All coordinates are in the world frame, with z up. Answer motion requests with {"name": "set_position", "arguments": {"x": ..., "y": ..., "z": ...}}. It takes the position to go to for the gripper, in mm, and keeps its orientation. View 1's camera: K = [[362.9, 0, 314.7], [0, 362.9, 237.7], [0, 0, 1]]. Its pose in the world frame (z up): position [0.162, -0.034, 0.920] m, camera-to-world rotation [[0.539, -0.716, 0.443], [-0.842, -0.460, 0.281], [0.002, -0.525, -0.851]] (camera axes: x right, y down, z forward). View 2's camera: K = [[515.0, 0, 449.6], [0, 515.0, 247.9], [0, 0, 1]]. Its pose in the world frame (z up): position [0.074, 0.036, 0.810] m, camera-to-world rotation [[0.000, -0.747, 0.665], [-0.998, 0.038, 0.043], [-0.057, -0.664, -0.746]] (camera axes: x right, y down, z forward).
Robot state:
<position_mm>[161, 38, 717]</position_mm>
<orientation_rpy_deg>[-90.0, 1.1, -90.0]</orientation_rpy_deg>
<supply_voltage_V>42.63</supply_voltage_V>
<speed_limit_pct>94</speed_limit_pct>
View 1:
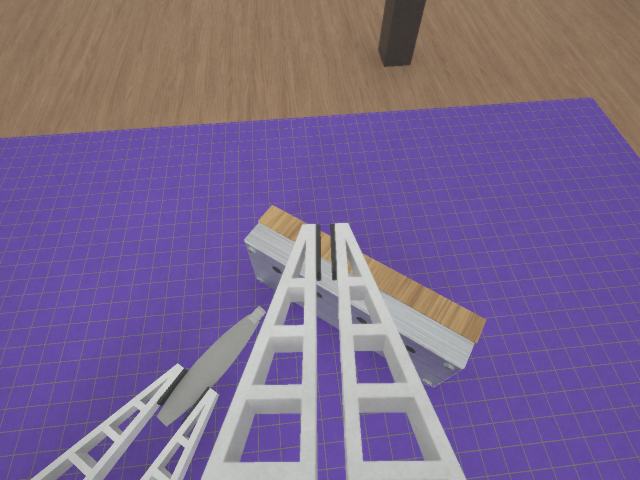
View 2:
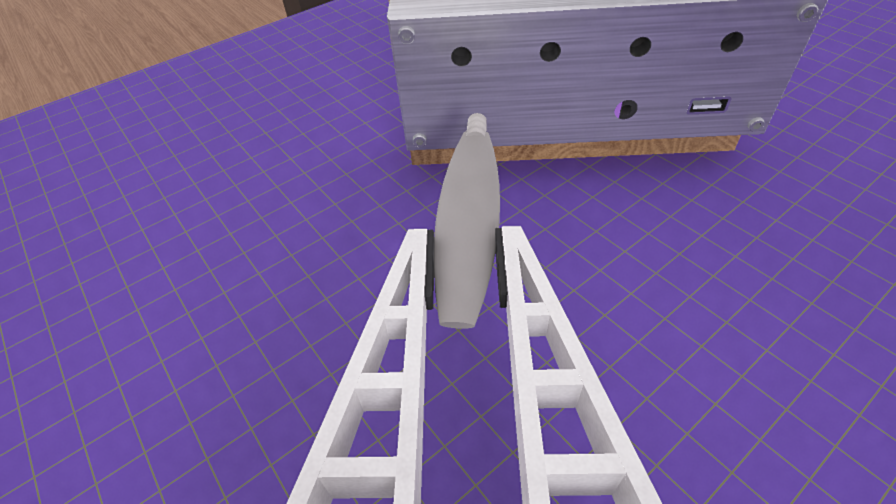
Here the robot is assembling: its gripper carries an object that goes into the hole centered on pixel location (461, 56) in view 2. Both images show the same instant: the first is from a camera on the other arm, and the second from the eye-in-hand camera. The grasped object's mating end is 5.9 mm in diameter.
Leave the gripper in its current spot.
{"name": "set_position", "arguments": {"x": 161, "y": 38, "z": 717}}

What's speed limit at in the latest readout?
94%
